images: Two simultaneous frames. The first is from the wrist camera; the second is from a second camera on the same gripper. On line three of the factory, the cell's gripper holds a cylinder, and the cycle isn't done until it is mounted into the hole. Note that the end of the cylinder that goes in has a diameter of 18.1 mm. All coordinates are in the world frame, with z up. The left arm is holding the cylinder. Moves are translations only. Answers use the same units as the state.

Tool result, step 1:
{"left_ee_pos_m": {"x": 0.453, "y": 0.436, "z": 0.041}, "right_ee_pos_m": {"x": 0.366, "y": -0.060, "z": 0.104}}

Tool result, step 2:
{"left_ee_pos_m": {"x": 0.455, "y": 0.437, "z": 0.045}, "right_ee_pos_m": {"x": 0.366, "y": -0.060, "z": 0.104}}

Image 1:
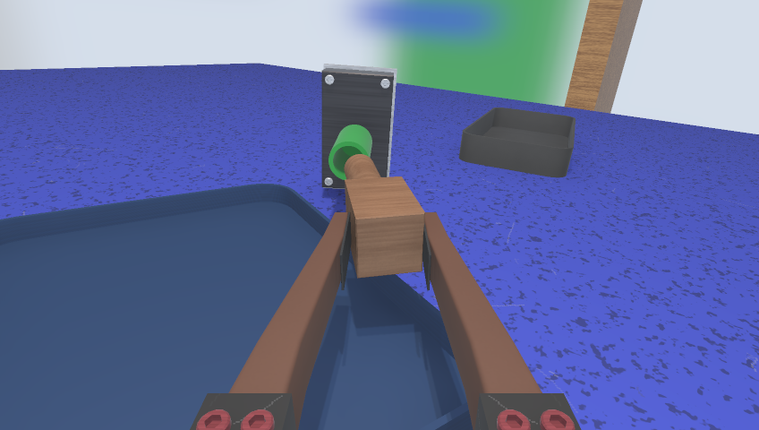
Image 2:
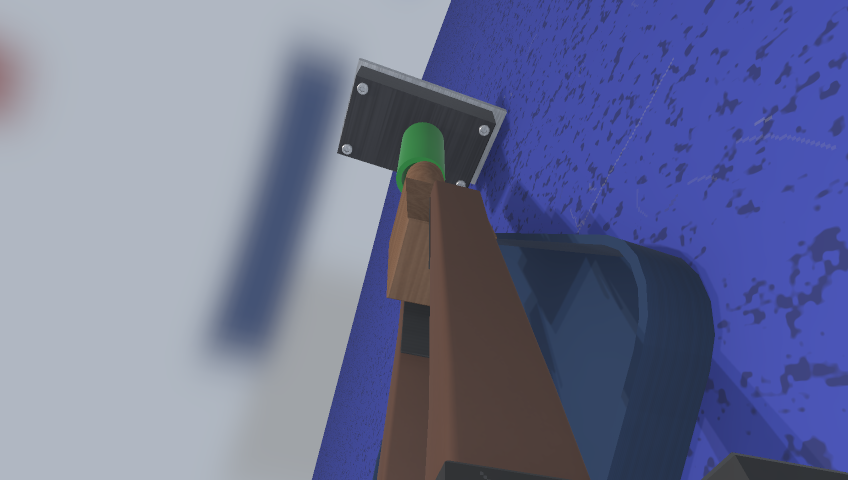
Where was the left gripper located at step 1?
{"x": 0.453, "y": 0.436, "z": 0.041}
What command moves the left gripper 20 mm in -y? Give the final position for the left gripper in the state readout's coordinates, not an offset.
{"x": 0.455, "y": 0.417, "z": 0.045}
